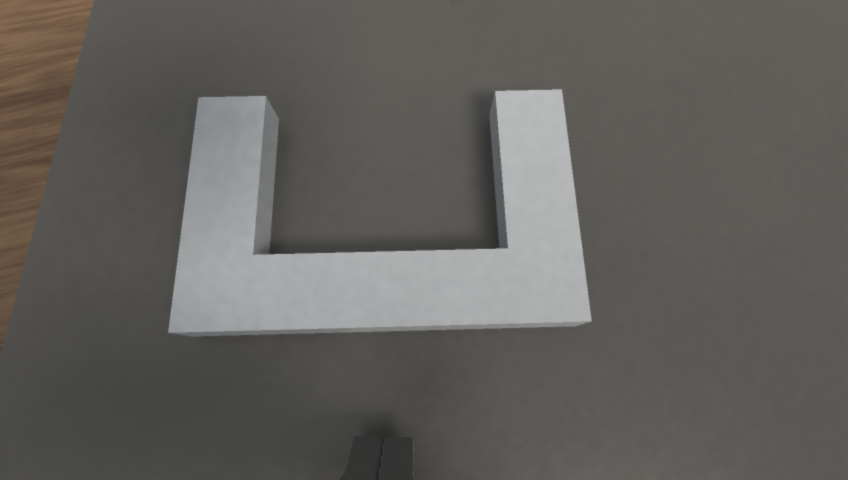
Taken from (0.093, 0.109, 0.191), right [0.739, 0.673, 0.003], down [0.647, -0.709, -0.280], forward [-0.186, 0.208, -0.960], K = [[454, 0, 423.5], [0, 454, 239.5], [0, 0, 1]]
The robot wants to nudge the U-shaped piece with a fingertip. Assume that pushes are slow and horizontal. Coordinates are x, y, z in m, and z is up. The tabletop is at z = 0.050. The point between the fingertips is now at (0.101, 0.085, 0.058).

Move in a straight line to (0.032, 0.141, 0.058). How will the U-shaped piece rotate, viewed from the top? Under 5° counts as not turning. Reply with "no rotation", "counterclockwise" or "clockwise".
clockwise

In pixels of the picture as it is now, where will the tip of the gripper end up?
(349, 162)

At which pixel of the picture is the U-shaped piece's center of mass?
(382, 235)
